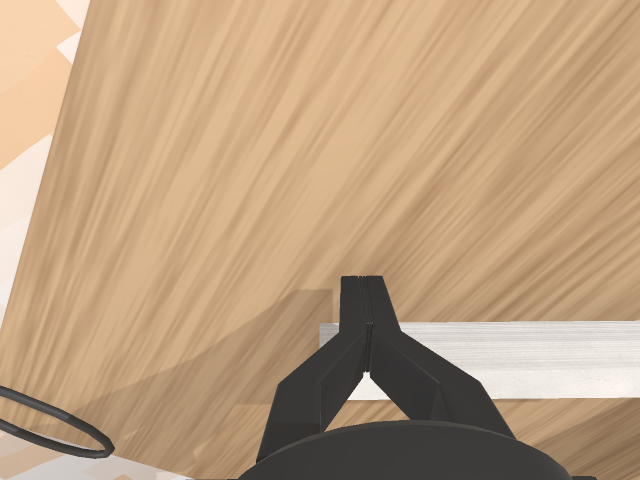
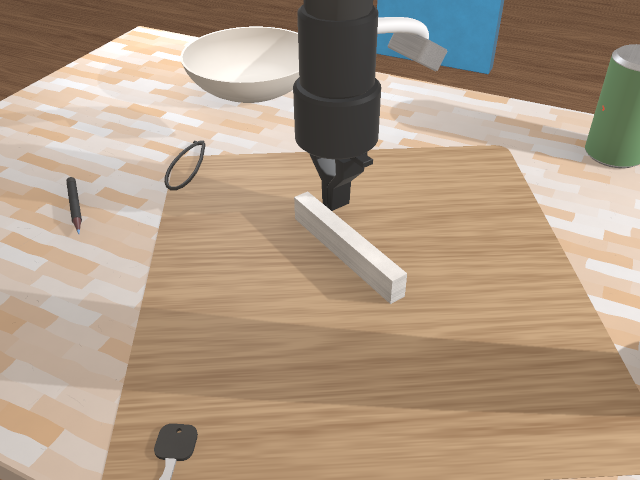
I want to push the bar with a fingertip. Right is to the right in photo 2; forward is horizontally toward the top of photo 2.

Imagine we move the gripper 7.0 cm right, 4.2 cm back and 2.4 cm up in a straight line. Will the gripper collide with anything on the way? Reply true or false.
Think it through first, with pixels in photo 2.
Path of the gripper's tip: [336, 203] to [410, 208]
Height above the table: 1.2 cm to 3.6 cm
Nothing is in the way.
Answer: false
